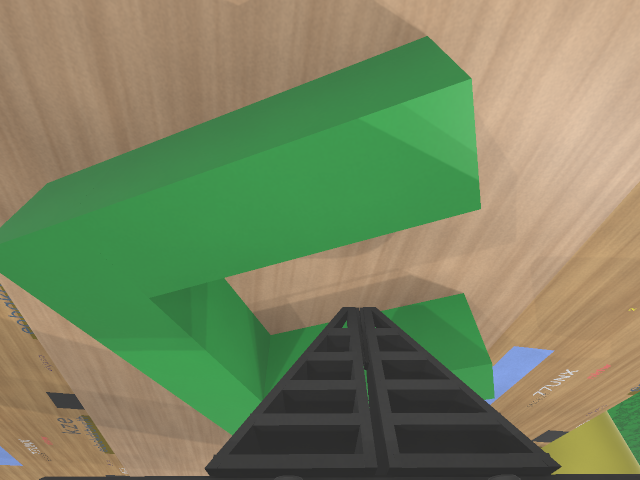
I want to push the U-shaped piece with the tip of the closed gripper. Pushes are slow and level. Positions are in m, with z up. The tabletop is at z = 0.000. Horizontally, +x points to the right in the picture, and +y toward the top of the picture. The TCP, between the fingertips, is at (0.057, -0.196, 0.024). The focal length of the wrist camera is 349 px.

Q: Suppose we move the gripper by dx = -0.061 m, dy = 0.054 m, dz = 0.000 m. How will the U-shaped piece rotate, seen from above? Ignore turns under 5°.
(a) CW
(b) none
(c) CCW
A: c
